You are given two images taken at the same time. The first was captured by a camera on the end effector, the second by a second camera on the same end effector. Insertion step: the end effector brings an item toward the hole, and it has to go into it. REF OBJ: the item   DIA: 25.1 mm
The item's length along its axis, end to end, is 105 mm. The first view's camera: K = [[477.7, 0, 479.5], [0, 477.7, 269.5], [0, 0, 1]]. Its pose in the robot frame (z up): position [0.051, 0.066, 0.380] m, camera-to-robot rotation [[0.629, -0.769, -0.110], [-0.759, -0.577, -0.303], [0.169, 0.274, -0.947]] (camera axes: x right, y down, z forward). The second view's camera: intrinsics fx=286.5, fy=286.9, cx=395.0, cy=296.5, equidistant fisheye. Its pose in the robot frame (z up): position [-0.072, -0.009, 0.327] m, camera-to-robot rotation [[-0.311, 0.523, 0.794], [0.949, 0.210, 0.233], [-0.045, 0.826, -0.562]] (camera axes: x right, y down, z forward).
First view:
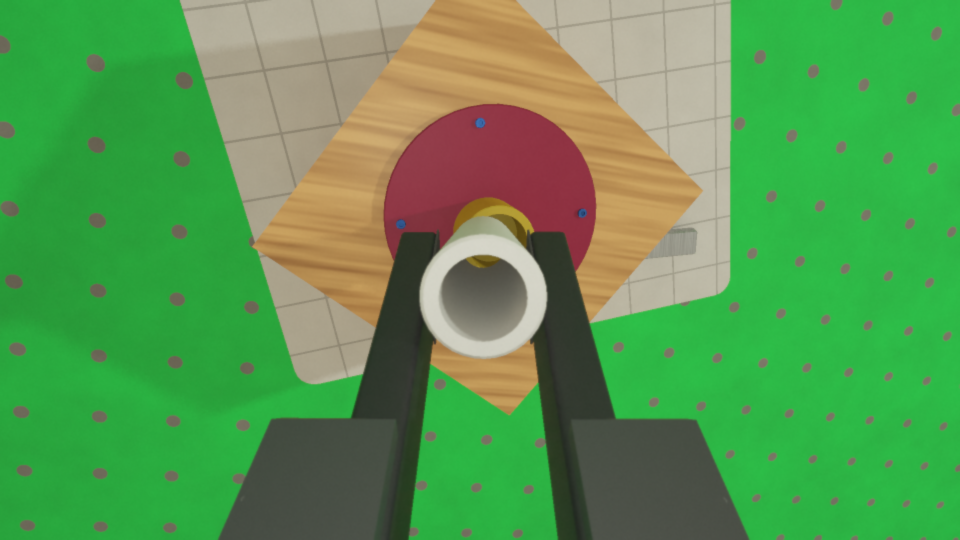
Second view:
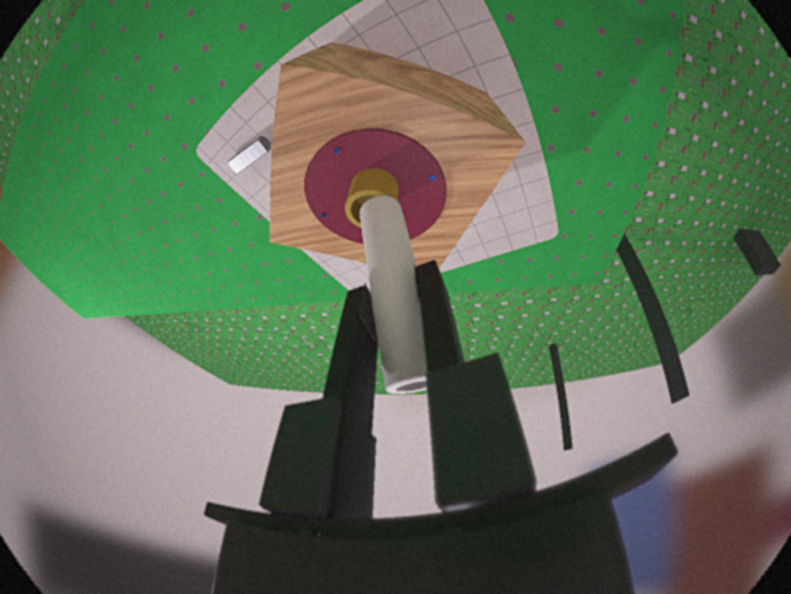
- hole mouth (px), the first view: (498, 243)
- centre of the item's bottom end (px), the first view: (483, 246)
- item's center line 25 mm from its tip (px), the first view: (483, 253)
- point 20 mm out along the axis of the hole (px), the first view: (509, 255)
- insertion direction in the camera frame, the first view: [-0.17, -0.27, 0.95]
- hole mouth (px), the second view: (370, 211)
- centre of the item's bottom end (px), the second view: (380, 212)
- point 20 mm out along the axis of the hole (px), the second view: (366, 232)
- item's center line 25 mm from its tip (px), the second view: (386, 242)
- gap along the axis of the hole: 0.004 m
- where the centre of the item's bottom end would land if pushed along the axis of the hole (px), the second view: (381, 208)
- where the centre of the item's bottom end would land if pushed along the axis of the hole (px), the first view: (481, 244)
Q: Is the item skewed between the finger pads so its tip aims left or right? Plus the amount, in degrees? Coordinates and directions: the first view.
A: 0°
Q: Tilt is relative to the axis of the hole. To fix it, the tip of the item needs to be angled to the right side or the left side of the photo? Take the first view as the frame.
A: It needs to be angled to the left side.
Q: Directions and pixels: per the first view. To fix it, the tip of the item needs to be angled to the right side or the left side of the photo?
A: It needs to be angled to the left side.
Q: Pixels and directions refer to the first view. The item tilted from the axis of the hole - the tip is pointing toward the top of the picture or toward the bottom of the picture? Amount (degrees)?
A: down, 8°
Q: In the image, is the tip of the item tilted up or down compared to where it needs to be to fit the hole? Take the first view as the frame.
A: down
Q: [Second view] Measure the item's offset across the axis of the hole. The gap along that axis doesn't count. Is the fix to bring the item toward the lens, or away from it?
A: Away from the lens, 4 mm.
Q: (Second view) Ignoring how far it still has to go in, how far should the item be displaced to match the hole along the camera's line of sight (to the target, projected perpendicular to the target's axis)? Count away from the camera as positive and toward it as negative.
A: +4 mm
